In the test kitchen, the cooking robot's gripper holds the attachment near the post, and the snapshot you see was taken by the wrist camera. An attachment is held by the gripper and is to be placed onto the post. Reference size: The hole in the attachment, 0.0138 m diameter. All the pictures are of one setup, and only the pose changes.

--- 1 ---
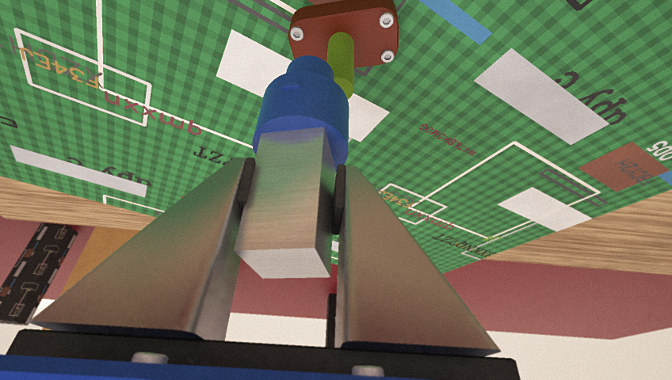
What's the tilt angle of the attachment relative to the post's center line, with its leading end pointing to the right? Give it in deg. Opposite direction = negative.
0
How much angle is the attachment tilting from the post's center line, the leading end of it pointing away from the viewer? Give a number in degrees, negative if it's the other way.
0
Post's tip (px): (338, 90)
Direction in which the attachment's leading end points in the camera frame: [0.05, -0.83, 0.56]

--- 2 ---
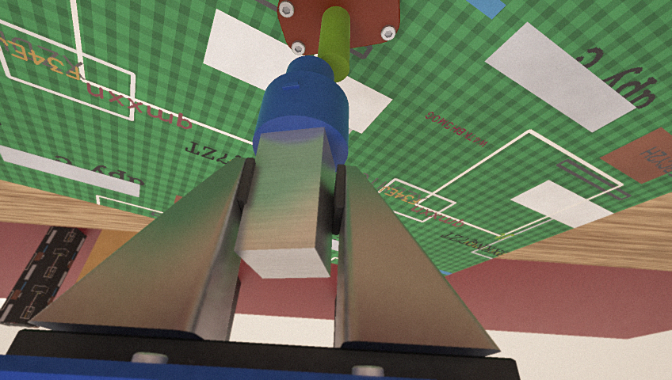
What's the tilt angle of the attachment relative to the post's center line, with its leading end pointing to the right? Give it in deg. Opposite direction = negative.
0
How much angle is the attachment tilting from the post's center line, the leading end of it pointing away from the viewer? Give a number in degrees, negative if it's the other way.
0
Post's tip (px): (332, 68)
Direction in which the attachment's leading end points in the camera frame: [0.05, -0.83, 0.56]

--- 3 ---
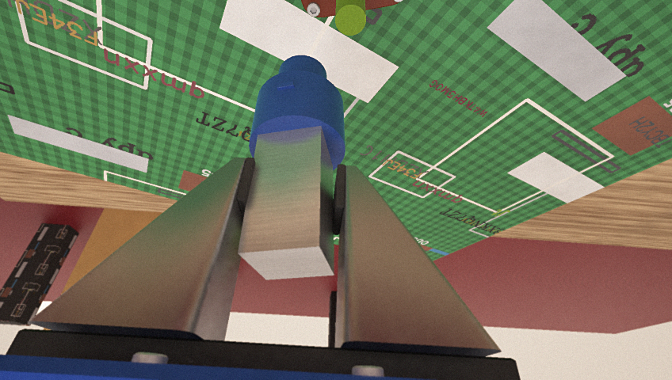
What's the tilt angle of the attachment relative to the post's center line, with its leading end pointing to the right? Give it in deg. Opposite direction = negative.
-2
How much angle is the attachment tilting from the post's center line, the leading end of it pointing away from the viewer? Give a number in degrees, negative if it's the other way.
0
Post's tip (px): (350, 20)
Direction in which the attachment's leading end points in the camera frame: [-0.01, -0.83, 0.56]

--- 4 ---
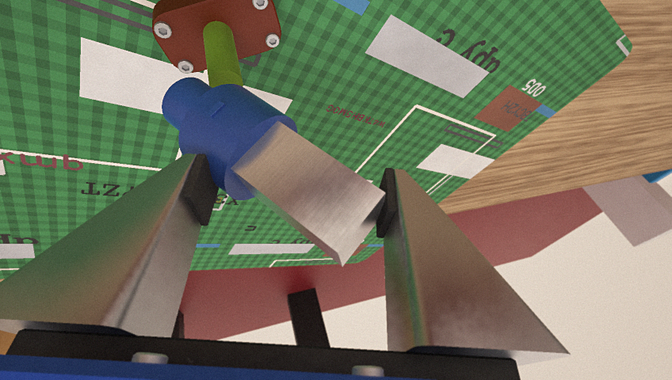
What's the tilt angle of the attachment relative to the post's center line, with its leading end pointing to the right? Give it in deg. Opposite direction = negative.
-34
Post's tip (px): (226, 84)
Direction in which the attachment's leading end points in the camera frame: [-0.77, -0.55, 0.31]

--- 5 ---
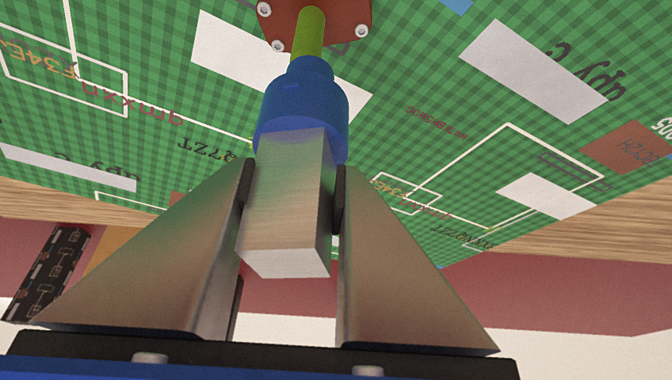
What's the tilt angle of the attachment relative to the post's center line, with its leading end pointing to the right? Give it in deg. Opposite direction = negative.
0
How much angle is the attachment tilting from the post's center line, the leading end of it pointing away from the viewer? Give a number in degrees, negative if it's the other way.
0
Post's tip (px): (304, 64)
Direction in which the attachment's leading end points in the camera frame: [0.05, -0.83, 0.56]

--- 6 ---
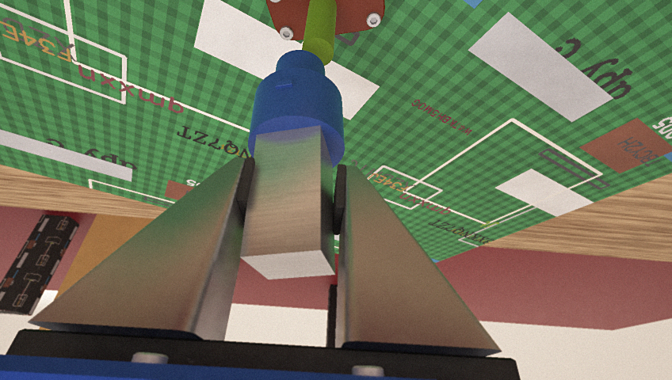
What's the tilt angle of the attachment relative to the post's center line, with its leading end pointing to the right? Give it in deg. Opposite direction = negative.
-4
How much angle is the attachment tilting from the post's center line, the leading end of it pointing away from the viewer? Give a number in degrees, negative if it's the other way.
-1
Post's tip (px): (317, 53)
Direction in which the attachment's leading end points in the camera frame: [-0.02, -0.85, 0.52]

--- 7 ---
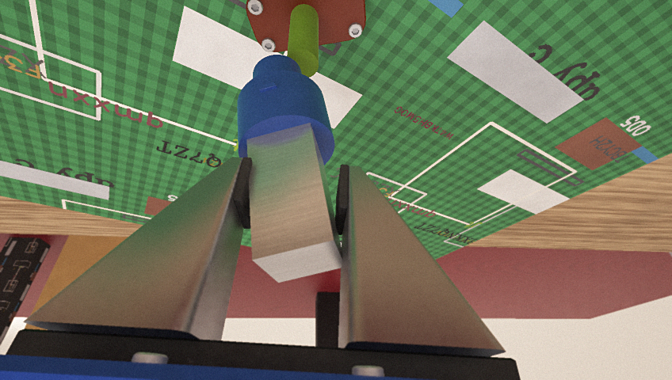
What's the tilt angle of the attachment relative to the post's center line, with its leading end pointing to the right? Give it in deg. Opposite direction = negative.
-9
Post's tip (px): (302, 64)
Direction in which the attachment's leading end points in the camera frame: [-0.18, -0.82, 0.54]

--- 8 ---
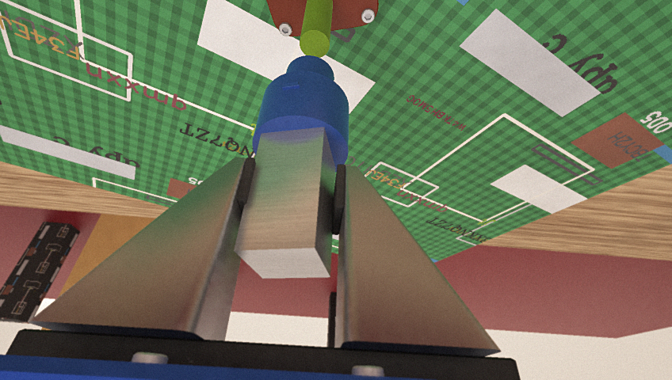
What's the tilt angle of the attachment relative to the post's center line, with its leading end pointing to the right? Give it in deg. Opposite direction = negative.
0
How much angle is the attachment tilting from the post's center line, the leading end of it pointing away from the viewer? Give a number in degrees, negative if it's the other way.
0
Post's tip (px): (314, 44)
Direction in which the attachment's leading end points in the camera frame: [0.05, -0.83, 0.56]
